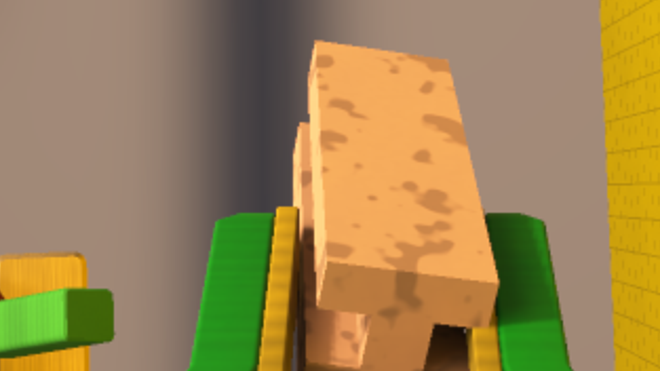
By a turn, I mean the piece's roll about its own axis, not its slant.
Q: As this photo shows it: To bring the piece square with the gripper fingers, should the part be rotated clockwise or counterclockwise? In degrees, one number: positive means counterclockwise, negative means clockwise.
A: +11

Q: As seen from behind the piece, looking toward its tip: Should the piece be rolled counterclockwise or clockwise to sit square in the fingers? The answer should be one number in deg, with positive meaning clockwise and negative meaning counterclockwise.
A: -11

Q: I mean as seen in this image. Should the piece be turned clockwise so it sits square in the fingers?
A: no
